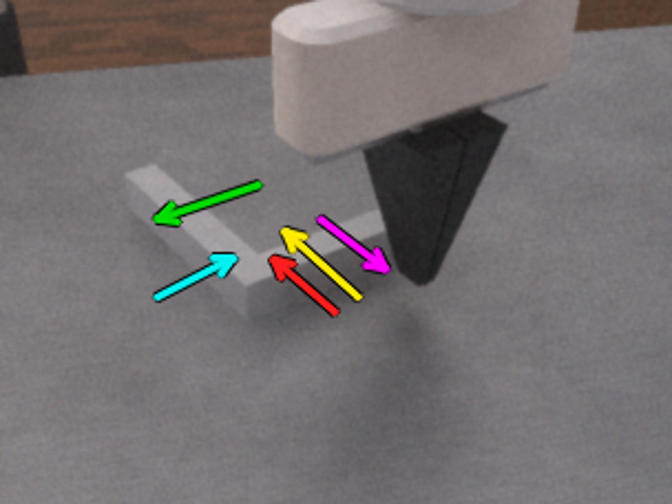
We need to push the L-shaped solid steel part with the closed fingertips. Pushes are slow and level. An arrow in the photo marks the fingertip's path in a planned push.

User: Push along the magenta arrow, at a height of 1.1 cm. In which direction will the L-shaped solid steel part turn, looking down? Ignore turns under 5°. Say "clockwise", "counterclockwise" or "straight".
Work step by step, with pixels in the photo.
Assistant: The push goes from (320, 219) to (385, 268).
In the photo, it goes mostly right.
The center of mass is at (246, 244).
The push's line passes above the center of mass.
Pushing right, above the center of mass, turns it clockwise.
Answer: clockwise
